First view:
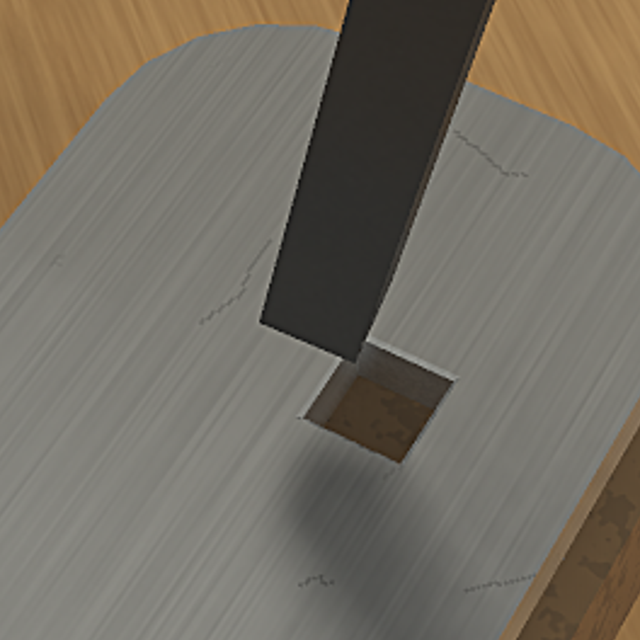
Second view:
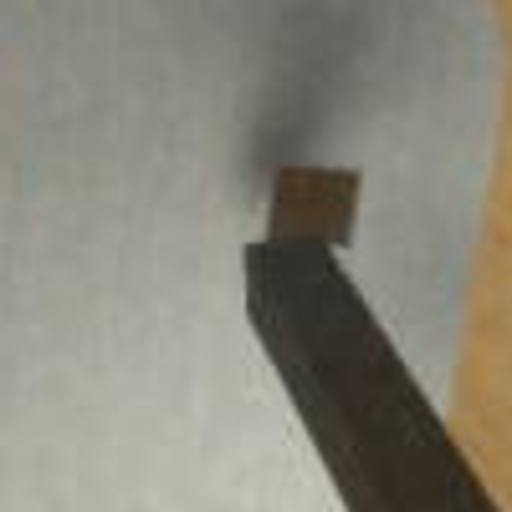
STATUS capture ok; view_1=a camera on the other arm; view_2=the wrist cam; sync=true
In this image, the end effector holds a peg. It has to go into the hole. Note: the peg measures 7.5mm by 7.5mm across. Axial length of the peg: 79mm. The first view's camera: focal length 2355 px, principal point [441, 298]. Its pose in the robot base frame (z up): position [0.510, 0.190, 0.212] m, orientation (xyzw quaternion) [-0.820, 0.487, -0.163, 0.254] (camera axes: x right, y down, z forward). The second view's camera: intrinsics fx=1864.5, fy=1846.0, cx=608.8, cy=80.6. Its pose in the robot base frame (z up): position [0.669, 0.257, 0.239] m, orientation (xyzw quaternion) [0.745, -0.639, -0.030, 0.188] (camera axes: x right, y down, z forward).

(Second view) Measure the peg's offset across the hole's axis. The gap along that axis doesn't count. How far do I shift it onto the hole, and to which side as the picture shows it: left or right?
3.6 mm to the right
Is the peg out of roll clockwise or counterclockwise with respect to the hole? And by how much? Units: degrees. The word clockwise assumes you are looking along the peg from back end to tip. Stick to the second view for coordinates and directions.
9° counterclockwise
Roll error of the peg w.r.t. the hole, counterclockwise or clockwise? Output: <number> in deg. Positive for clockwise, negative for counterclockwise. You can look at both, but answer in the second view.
-9
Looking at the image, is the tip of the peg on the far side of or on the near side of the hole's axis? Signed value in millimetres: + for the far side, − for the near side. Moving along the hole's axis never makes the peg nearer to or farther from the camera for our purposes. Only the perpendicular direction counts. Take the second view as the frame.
1.1
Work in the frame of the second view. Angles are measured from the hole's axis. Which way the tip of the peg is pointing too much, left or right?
It points too much to the left.
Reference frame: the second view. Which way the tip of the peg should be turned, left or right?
It should be turned to the right.
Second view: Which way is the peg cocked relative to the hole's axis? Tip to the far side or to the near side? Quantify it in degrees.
2° to the near side
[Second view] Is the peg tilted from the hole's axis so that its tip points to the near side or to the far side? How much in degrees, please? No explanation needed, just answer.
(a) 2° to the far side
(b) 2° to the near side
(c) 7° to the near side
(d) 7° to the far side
b
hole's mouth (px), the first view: [378, 396]
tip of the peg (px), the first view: [325, 302]
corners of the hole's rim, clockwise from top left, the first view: [357, 334], [453, 378], [400, 461], [302, 415]
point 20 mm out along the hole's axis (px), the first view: [377, 242]
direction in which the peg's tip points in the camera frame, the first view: [-0.20, 0.49, 0.85]
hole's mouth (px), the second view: [313, 207]
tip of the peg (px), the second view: [283, 273]
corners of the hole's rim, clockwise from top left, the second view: [276, 165], [360, 173], [348, 249], [266, 241]
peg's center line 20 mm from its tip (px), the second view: [338, 368]
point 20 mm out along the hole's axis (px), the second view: [324, 289]
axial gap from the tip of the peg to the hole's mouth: 12.9 mm
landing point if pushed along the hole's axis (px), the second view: [279, 221]
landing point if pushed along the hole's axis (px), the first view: [329, 398]
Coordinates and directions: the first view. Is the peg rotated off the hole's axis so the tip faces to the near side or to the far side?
far side
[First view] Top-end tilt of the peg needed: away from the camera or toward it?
The top end needs tilting 6° away from the camera.
